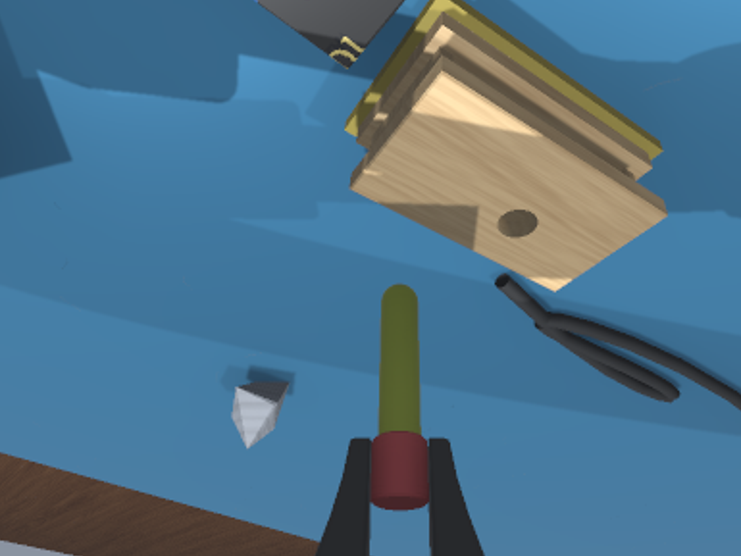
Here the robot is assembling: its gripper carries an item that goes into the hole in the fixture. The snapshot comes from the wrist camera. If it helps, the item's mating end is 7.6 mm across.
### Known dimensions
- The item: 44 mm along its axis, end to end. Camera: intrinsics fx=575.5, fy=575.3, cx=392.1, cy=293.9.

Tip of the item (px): (399, 287)
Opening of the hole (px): (517, 223)
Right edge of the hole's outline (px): (537, 223)
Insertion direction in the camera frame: [0.06, -0.79, 0.61]
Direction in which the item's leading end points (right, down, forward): [0.01, -0.82, 0.57]
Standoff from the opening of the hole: 13 mm
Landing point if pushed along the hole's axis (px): (402, 242)
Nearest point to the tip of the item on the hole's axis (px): (522, 269)
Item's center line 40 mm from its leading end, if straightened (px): (387, 477)
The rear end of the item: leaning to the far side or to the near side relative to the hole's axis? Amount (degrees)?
Far side, 3°
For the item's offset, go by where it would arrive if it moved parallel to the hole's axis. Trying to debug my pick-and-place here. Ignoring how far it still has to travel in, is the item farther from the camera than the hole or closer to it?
Farther
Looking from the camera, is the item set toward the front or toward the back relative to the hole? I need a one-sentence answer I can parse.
It is set toward the back.
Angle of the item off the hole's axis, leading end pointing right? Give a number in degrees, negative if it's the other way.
-3
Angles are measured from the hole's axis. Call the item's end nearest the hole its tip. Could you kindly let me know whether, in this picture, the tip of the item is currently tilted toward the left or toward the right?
The tip is tilted toward the left.
